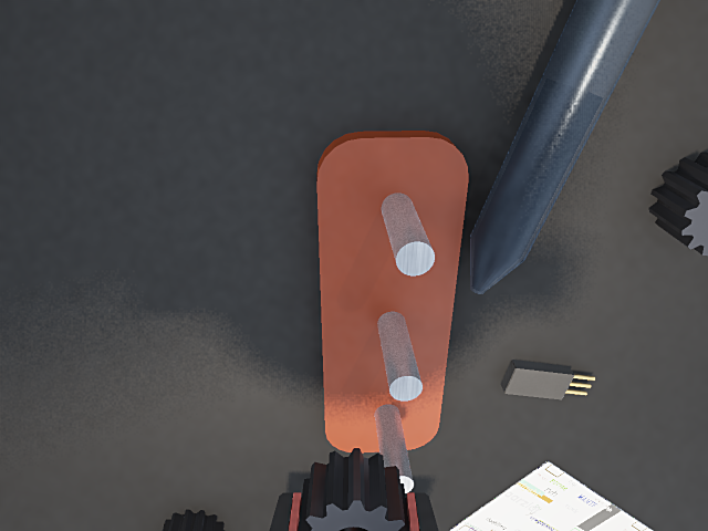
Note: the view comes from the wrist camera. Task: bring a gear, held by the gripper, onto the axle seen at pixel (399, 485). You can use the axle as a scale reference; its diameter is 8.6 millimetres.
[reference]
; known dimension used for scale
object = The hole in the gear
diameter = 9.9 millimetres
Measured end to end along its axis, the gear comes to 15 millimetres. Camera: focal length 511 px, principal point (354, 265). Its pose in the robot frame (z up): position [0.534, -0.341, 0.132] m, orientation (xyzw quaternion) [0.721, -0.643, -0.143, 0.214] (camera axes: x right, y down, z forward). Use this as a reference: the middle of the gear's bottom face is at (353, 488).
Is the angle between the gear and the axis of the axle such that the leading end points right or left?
right
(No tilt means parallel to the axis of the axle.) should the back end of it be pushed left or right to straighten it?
right
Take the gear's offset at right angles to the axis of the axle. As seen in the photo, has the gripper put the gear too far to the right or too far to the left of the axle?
It has put it too far to the left.
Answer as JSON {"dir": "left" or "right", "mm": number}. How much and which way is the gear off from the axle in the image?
{"dir": "left", "mm": 12.0}
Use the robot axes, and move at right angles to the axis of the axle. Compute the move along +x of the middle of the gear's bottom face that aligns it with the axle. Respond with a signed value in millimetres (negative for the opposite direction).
-19.8
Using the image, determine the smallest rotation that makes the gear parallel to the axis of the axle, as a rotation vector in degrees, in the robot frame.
[5, -8, 0]
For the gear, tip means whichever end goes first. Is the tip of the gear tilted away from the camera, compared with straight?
Yes
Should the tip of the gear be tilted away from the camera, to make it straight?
No
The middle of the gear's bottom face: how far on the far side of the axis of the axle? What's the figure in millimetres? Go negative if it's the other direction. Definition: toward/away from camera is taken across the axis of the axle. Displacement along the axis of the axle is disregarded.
-23.3
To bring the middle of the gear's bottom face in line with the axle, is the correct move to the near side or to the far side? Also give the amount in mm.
far side, 23.3 mm
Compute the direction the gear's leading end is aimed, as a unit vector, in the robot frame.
[-0.13, -0.09, -0.99]
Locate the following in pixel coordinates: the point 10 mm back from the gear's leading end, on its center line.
(353, 522)
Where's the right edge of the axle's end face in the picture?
(413, 483)
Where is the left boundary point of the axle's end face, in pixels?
(384, 487)
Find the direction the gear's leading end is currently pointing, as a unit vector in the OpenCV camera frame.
[0.00, -0.37, 0.93]
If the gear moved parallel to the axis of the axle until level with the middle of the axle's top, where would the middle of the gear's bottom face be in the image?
(349, 435)
